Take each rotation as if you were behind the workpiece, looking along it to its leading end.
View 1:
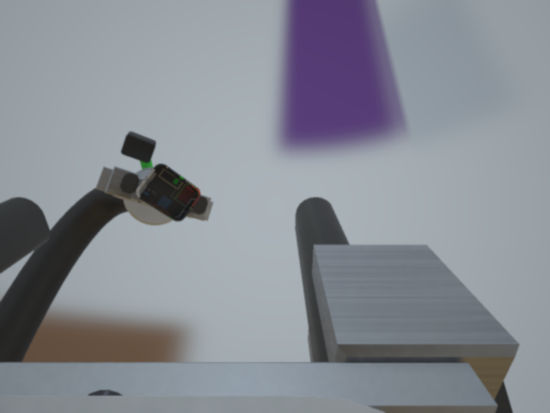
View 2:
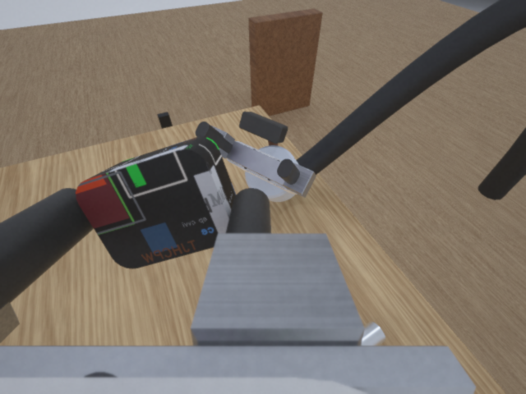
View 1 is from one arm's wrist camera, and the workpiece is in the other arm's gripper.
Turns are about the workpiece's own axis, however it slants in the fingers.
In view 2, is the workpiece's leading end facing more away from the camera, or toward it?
away

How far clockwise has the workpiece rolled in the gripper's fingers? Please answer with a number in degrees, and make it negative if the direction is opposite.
-17
